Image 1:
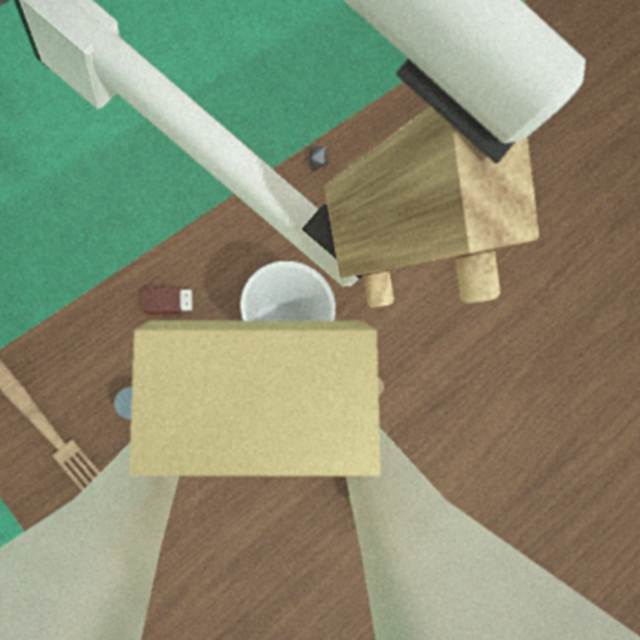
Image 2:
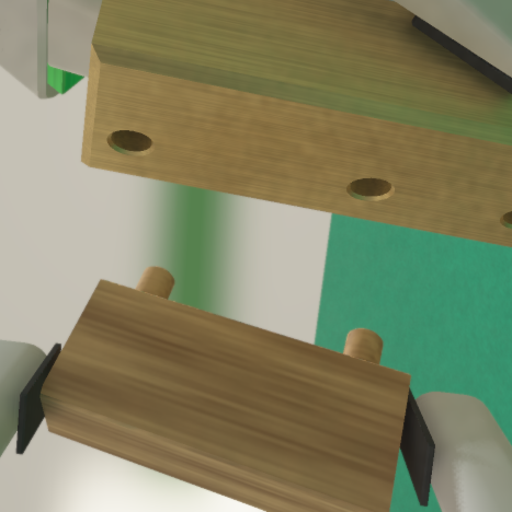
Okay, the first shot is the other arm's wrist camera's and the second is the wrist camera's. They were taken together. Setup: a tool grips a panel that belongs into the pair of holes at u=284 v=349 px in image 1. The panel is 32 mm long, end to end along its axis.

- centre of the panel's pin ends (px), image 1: [422, 303]
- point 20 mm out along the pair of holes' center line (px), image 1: [284, 248]
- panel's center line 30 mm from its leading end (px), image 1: [399, 157]
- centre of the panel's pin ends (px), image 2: [259, 305]
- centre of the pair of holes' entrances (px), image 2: [252, 166]
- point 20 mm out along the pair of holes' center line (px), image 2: [241, 285]
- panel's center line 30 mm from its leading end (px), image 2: [206, 458]
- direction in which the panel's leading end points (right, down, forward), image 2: [0.33, -0.63, 0.70]
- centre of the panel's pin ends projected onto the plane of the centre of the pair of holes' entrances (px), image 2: [264, 248]
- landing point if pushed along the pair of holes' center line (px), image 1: [424, 356]
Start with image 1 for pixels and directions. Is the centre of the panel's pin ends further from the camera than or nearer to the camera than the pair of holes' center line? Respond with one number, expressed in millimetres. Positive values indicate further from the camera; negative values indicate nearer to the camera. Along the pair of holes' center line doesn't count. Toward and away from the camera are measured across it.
14.0
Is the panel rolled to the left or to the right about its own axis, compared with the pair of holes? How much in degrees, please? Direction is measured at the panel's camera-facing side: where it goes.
right, 12°
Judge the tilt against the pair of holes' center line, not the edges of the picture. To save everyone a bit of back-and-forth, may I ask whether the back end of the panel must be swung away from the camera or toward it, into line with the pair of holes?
Away
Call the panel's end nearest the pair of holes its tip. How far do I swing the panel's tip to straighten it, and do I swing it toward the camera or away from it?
17°, toward the camera
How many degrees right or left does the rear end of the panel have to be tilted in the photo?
8° right.
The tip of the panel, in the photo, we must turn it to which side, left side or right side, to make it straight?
left
